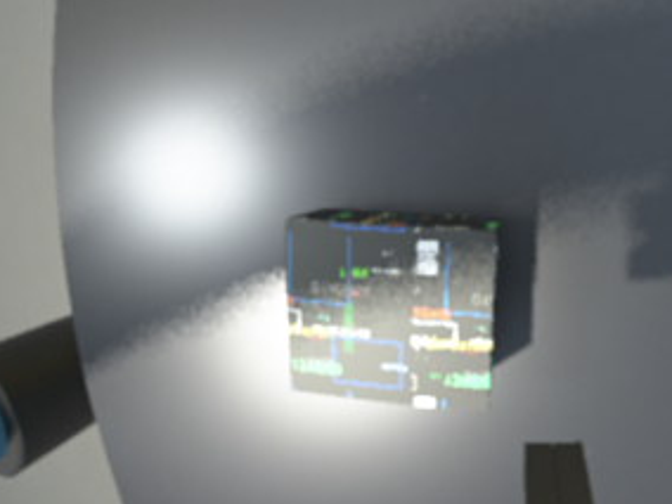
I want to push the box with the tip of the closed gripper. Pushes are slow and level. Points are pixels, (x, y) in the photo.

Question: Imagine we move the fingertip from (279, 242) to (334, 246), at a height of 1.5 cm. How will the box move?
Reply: It slides, and turns clockwise by about 5° (seen from above).
